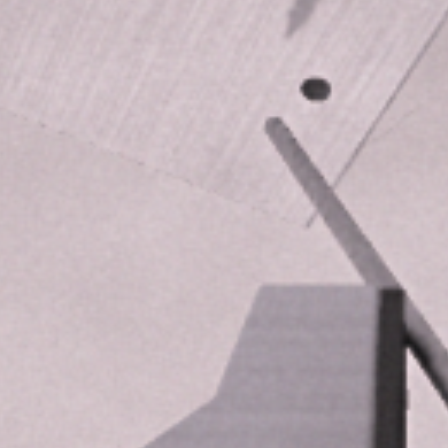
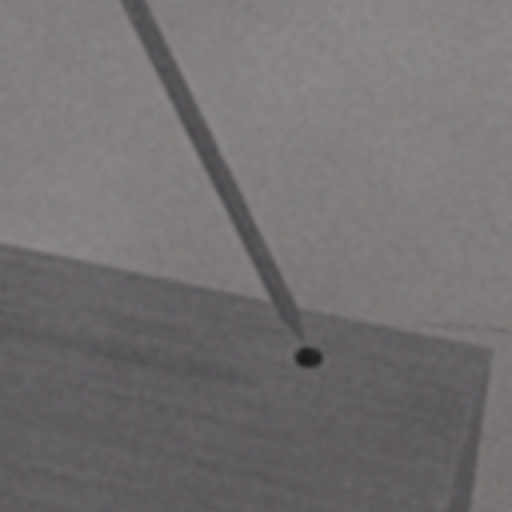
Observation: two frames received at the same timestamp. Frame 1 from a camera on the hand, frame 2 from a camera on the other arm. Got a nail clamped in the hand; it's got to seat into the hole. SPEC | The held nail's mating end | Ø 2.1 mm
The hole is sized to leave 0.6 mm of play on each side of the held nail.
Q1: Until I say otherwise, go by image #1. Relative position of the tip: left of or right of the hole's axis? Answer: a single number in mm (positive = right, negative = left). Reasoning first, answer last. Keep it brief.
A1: Tip at (268, 118), hole at (315, 89)
Gap along the axis ≈ 7.2 mm
Pushed straight in, it lands at (274, 75)
Its miss has a component of 42.6 px left
Scale that way ≈ 9.67 px/mm
Offset = 42.6 / 9.67 = 4.4 mm
Answer: -4.4
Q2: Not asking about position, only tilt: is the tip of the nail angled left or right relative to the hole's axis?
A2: Left
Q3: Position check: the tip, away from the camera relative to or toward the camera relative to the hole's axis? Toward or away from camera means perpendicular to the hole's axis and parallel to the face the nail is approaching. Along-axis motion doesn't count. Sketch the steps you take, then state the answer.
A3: Image #1: tip at (268, 118), hole at (315, 89)
Image #2: tip at (302, 340), hole at (308, 357)
Let g be the gap along the axis, d the offset away from image #1's camera, and s the offset to the right in image #1
s ≈ -4.4 mm
In image #1 it looks 3.4 mm out along the axis: 0.61 g + 0.79 d + 0.02 s = 3.4
In image #2 it looks -0.7 mm across the axis (right is positive): 1.0 d - 0.09 s = -0.7
Solving: g = 7.1 mm, d = -1.1 mm
Answer: Toward
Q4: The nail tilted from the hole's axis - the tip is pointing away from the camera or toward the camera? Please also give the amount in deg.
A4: Away, 24 degrees
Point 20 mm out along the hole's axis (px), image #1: (302, 218)
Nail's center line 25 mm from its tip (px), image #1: (324, 200)
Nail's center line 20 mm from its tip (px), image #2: (225, 185)
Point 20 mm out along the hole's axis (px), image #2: (313, 222)
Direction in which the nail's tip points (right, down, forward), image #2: [0.39, 0.75, 0.54]
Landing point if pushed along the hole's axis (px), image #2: (301, 386)
